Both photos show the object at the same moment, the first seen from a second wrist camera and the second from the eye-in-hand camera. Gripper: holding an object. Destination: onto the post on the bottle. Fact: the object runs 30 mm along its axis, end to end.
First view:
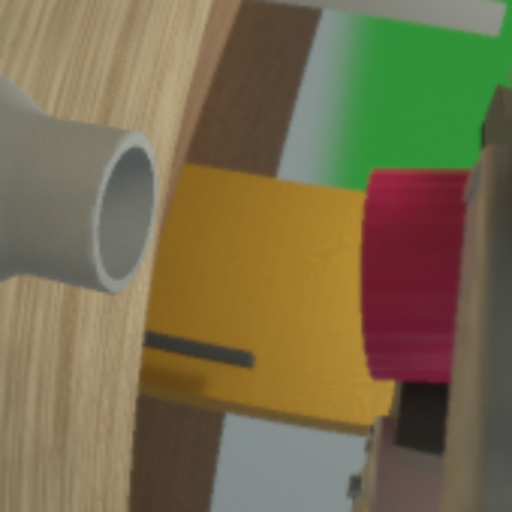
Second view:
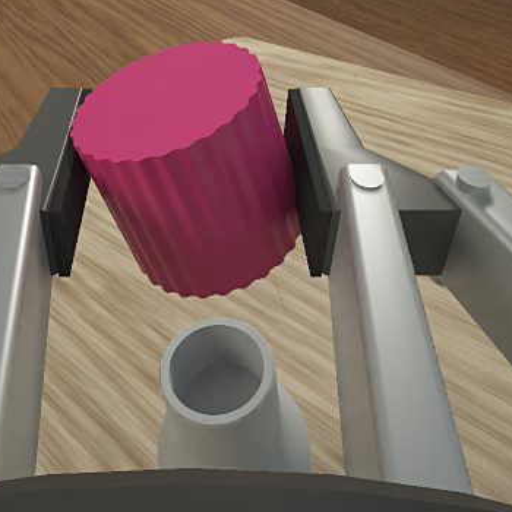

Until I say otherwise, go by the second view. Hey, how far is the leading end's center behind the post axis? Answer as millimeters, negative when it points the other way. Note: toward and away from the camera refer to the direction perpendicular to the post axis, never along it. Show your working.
The second view: leading end at (218, 223), post at (216, 366)
The first view: leading end at (375, 274), post at (128, 213)
Let g be the gap along the axis, d the offset away from the second view's camera, and s the offset to the right in the second view
s ≈ 5.9 mm
In the second view it looks 23.0 mm out along the axis: 0.55 g + 0.83 d - 0.03 s = 23.0
In the first view it looks 38.1 mm out along the axis: 0.92 g + 0.28 d + 0.28 s = 38.1
Solving: g = 39.0 mm, d = 2.1 mm
=> +2.1
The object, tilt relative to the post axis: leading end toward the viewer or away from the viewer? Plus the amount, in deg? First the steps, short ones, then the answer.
If it were straight, the object would be seen about 45° from end-on
It's seen about 48° from end-on
Its rear end leans 48 - 45 = 3° away from the viewer, so its leading end points toward the viewer
=> 3° toward
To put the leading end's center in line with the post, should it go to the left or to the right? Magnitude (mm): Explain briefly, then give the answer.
Leading end at (218, 223), post at (216, 366)
Gap along the axis ≈ 39.1 mm
Pushed straight on, it lands at (241, 353)
Its miss has a component of 27.1 px to the right
Scale that way ≈ 4.62 px/mm
Offset = 27.1 / 4.62 = 5.9 mm
=> 5.9 mm left
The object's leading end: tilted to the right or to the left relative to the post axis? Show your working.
Leading end at (218, 223)
20 mm back along its center line: (183, 140)
If it were straight, that would be at (203, 137)
The difference has a component of 20.2 px to the left
At about 5.94 px/mm, that's 20.2 / 5.94 = 3.4 mm
Its rear end leans asin(3.4 / 20) = 10° that way, so its leading end points to the right
=> Right
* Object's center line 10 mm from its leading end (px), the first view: (440, 275)
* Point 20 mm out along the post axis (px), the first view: (250, 235)
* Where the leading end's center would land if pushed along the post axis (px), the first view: (138, 233)
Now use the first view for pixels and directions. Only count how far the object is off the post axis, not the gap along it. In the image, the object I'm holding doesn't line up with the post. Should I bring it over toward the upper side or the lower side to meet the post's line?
upper
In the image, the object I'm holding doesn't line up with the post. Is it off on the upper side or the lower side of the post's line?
lower
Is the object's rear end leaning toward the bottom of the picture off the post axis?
No
